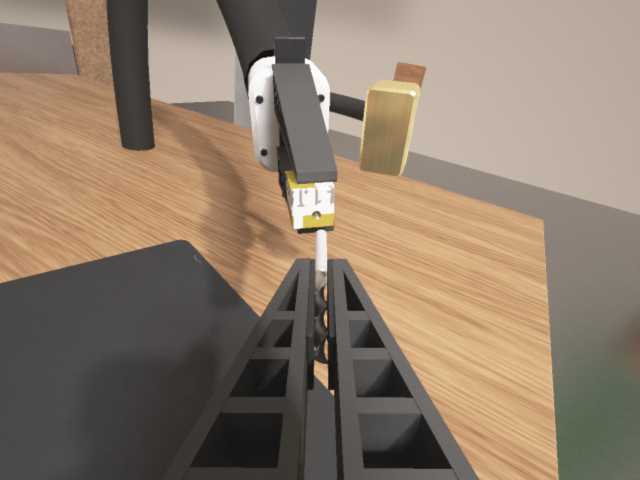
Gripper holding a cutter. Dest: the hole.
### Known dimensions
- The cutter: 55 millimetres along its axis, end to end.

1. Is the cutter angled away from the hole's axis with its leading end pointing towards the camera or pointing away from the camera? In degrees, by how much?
4° away

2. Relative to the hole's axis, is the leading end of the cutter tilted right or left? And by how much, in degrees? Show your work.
Leading end at (321, 233)
50 mm back along its center line: (320, 341)
If it were straight, that would be at (361, 340)
The difference has a component of 37.9 px left
At about 4.44 px/mm, that's 37.9 / 4.44 = 8.5 mm
Its rear end leans asin(8.5 / 50) = 10° that way, so its leading end points right
=> 10° right

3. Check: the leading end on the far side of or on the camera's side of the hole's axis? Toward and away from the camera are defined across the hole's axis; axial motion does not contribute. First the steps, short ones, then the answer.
Leading end at (321, 233), hole at (316, 215)
Gap along the axis ≈ 18.4 mm
Pushed straight in, it lands at (312, 212)
Its miss has a component of 4.2 px towards the camera
Scale that way ≈ 2.2 px/mm
Offset = 4.2 / 2.2 = 1.9 mm
=> camera's side

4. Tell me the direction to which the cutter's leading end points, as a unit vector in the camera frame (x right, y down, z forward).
[0.01, -0.49, 0.87]

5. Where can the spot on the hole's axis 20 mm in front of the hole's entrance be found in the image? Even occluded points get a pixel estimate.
(325, 239)

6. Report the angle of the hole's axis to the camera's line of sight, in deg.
28
